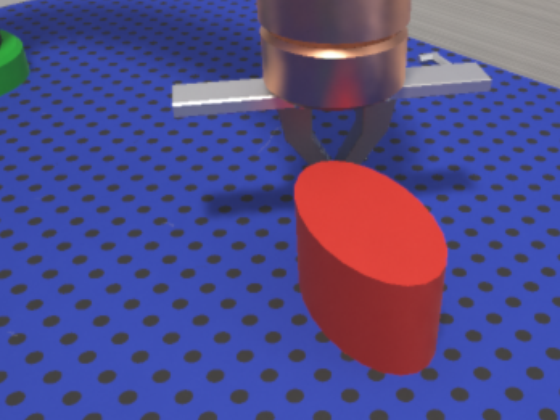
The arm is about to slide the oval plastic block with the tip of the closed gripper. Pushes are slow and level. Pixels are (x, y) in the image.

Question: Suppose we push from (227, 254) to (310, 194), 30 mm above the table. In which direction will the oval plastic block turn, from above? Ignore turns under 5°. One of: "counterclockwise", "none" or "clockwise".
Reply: clockwise
